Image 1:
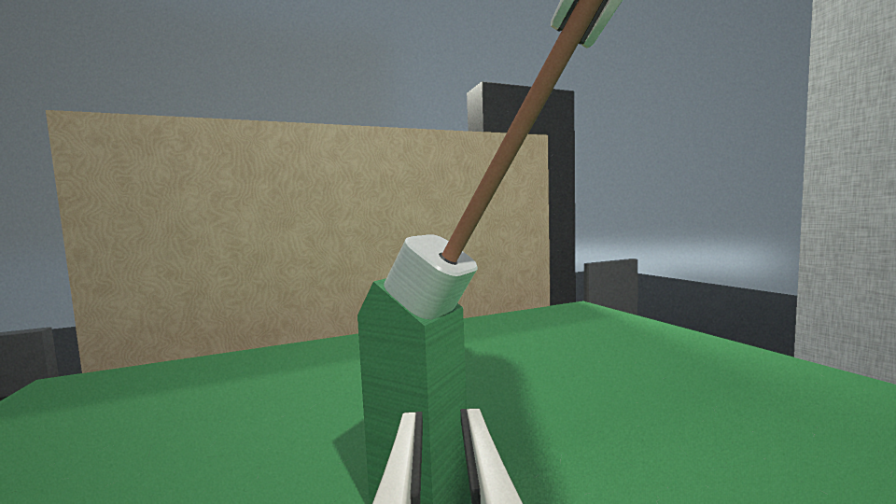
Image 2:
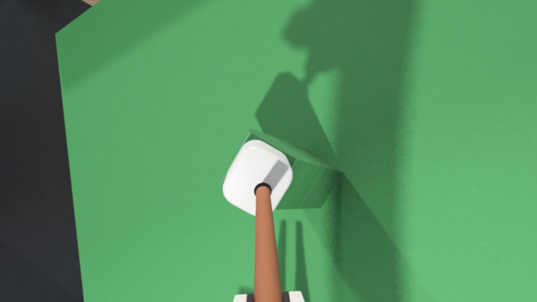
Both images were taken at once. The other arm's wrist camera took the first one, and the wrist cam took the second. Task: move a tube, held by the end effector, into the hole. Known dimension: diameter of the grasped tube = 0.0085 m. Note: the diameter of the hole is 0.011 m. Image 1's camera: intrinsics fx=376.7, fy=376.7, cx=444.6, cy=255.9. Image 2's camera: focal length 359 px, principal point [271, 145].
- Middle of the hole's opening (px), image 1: [448, 258]
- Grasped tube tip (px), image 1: [449, 257]
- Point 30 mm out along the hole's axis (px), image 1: [476, 207]
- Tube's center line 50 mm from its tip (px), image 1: [498, 168]
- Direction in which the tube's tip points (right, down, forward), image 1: [-0.45, 0.82, 0.36]
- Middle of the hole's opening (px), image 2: [263, 191]
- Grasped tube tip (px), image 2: [263, 193]
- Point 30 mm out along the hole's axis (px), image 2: [263, 208]
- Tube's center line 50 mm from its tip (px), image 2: [264, 224]
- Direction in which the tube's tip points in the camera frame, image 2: [-0.04, -0.16, 0.99]
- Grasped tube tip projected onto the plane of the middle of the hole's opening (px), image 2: [263, 192]
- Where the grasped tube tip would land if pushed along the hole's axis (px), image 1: [448, 259]
